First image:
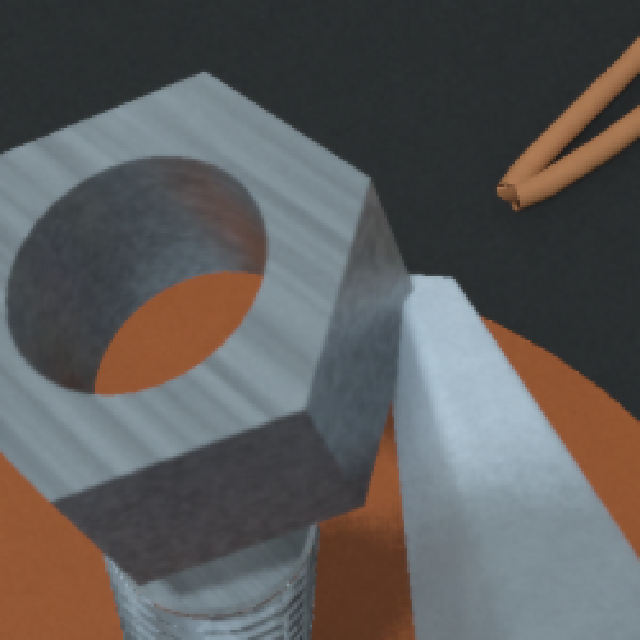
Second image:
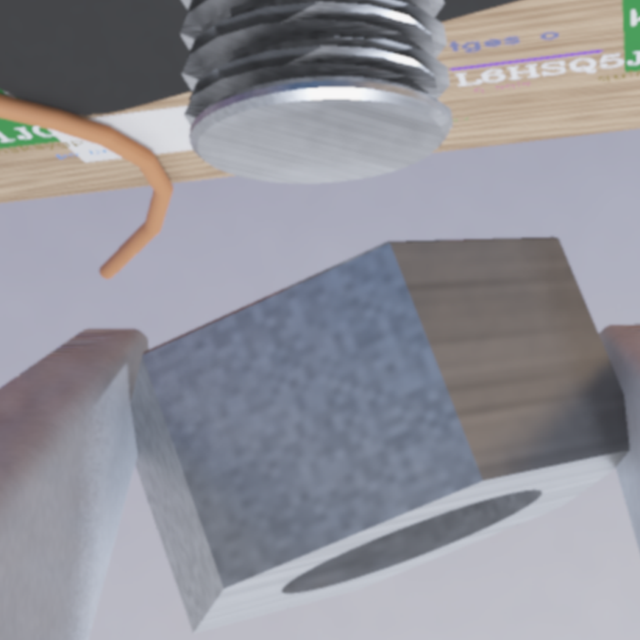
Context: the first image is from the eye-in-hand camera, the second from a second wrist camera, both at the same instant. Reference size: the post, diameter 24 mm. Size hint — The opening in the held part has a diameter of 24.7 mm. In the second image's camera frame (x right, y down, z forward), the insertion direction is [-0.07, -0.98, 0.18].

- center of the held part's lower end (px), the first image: (208, 377)
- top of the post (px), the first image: (209, 510)
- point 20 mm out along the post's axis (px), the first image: (201, 419)
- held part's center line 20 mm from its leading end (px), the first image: (135, 272)
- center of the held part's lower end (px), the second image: (333, 334)
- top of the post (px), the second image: (320, 144)
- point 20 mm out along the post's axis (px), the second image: (334, 364)
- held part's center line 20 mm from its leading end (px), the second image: (411, 538)
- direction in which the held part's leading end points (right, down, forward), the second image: [-0.35, -0.91, 0.21]
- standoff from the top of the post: 1.57 cm
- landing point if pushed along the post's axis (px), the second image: (323, 170)
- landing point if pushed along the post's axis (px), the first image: (213, 450)
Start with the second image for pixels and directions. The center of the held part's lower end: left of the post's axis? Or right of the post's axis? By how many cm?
right, 0.01 cm
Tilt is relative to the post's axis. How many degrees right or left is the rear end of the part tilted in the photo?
16.6° right.
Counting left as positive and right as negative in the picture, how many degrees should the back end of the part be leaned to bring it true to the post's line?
16.6°
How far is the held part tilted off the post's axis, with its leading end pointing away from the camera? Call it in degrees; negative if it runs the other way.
2.8
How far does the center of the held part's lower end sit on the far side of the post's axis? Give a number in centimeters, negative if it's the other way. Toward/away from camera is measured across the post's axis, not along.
0.72
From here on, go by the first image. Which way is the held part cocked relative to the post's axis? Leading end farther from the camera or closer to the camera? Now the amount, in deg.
farther, 0.3 degrees
